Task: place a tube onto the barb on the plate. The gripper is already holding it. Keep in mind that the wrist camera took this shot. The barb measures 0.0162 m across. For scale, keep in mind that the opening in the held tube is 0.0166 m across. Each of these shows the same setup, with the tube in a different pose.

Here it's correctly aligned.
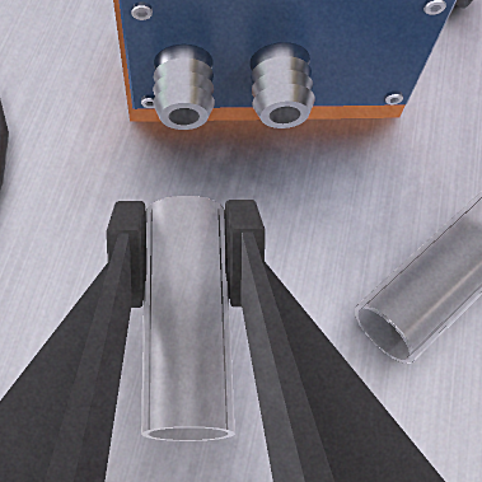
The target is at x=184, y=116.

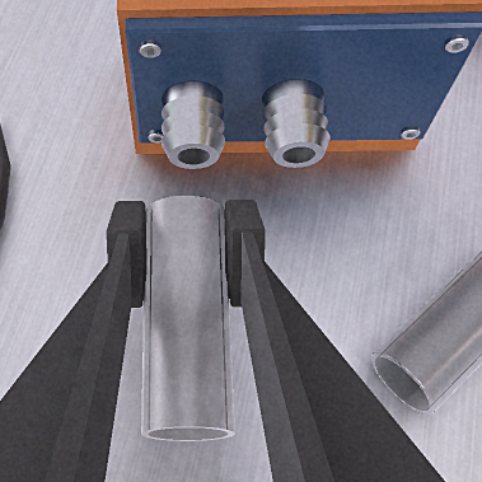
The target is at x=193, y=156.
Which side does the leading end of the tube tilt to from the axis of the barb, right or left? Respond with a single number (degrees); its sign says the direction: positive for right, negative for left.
0

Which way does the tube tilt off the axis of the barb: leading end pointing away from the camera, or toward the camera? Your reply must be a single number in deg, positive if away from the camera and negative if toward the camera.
0

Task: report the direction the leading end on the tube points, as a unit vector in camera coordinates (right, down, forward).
[0.00, -0.88, 0.47]

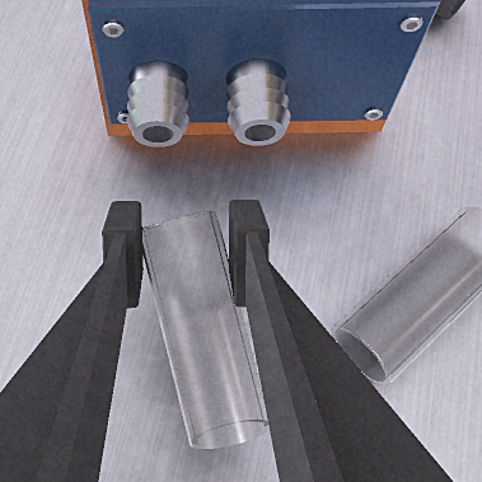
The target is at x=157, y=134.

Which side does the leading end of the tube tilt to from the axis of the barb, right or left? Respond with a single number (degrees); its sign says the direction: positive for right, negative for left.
-14

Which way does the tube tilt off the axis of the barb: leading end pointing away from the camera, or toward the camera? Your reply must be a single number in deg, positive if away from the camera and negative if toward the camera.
-22

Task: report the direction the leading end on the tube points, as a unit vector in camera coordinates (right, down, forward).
[-0.24, -0.96, 0.10]

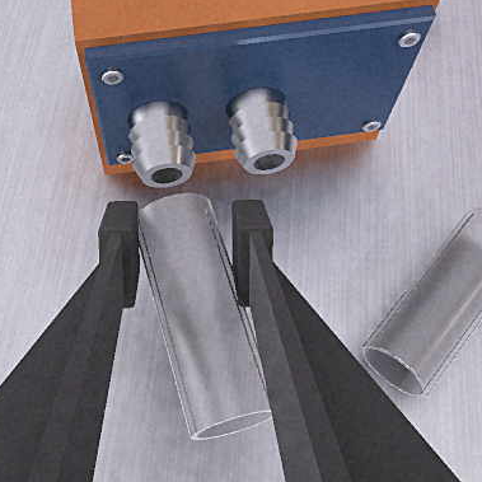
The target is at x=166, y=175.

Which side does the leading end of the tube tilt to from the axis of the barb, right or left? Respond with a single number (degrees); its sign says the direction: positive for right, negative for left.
-7

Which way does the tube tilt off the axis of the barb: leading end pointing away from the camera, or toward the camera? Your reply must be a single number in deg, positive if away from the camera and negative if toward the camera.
1

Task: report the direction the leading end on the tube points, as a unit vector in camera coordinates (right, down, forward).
[-0.26, -0.84, 0.48]

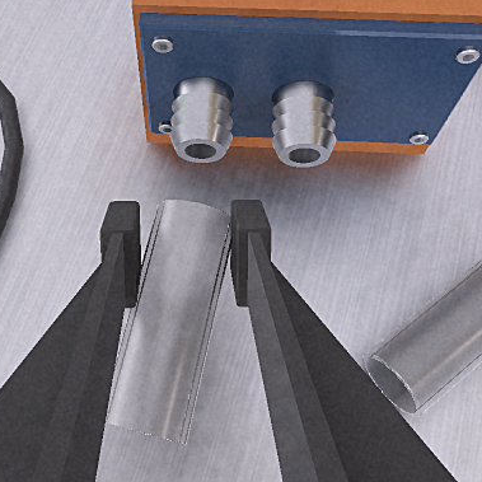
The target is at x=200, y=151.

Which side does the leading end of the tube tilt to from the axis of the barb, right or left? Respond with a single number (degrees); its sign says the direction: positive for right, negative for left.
10

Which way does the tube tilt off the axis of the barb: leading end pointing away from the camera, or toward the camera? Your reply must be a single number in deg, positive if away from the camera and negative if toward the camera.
-5

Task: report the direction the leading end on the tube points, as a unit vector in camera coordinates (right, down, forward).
[0.24, -0.91, 0.34]

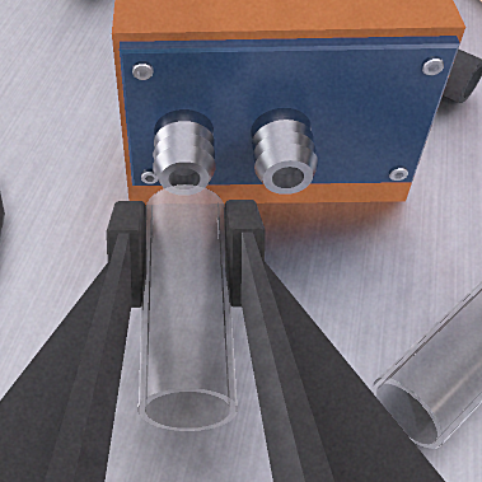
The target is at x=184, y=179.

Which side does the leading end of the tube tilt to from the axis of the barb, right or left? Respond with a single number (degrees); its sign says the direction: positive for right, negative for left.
0

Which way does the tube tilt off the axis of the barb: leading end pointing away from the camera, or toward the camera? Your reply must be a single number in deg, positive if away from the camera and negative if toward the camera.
0

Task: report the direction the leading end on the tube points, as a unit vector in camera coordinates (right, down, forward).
[0.01, -0.74, 0.67]

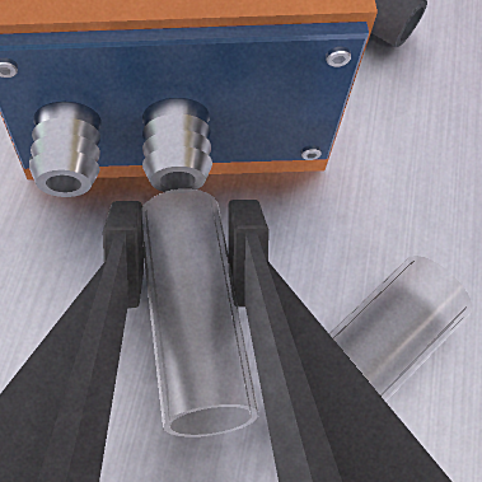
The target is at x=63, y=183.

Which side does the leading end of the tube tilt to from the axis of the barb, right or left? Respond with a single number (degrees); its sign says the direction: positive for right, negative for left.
-5

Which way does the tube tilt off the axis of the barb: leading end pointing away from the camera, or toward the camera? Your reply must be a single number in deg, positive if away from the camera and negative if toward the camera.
7

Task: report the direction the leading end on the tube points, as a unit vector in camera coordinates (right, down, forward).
[-0.12, -0.80, 0.59]

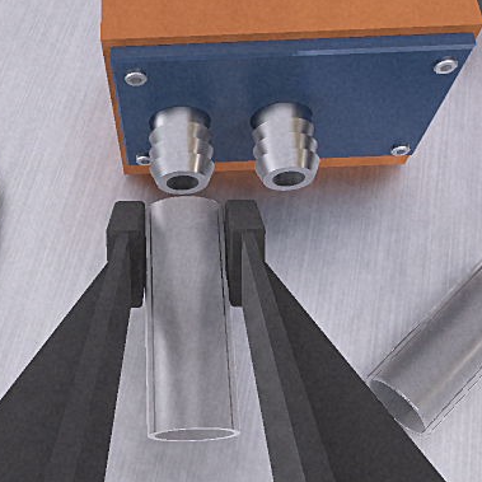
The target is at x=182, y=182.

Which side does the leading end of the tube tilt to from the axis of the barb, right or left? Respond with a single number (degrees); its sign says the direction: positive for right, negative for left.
0

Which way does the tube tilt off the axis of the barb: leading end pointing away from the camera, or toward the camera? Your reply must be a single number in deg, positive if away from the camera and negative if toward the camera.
0

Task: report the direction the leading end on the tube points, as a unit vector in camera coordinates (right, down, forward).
[-0.03, -0.89, 0.46]
